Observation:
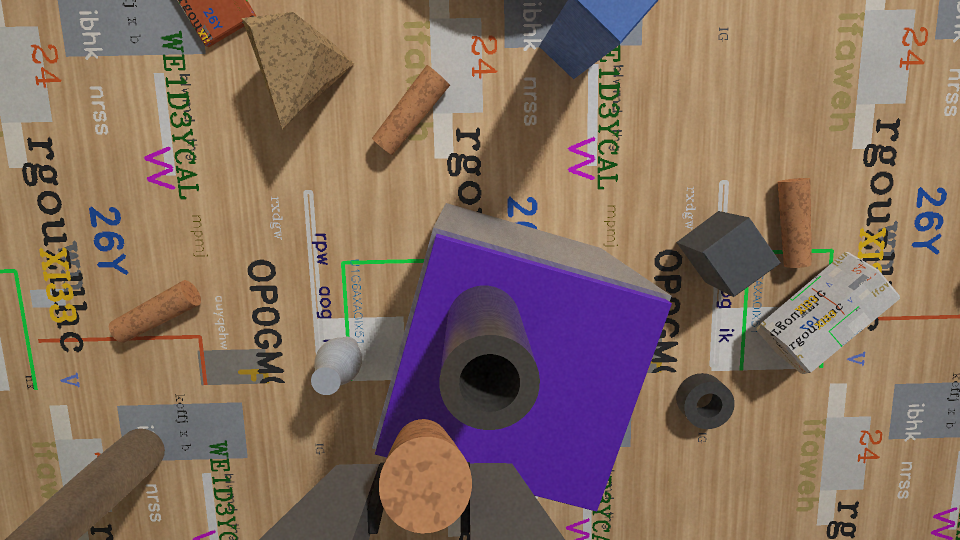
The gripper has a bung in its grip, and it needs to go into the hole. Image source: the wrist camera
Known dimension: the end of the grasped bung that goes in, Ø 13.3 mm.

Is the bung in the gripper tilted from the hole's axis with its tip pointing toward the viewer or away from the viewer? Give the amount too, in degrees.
away, 20°
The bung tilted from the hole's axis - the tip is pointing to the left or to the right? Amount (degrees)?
left, 4°
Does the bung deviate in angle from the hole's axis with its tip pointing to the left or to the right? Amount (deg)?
left, 4°
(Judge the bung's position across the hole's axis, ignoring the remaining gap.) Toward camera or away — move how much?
12.8 mm toward the camera.
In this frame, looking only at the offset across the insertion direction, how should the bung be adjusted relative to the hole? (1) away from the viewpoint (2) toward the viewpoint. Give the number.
2
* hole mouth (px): (489, 383)
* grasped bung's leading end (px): (422, 447)
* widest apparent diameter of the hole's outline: 61 px
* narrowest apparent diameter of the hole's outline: 57 px
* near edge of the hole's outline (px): (491, 354)
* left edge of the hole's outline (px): (459, 382)
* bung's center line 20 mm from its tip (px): (423, 461)
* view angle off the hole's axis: 21°
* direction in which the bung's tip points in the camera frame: [-0.11, 0.15, 0.98]
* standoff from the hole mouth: 7.3 mm
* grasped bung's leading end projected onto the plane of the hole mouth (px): (424, 432)
